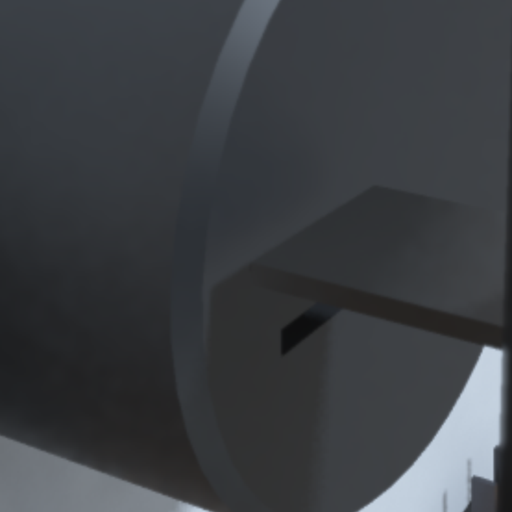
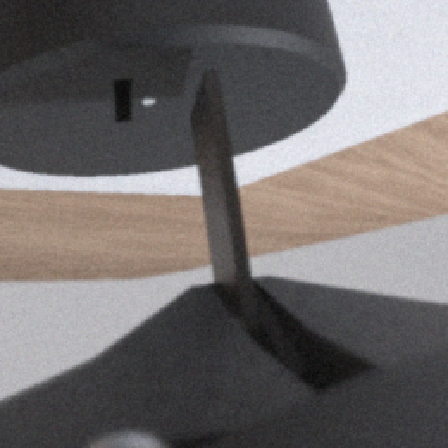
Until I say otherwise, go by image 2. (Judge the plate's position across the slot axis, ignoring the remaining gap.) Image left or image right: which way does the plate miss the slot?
Image right
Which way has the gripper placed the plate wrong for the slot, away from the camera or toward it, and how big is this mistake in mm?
Toward the camera, 7.7 mm.
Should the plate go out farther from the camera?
Yes
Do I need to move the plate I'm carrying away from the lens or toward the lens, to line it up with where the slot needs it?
I need to move it away from the lens.
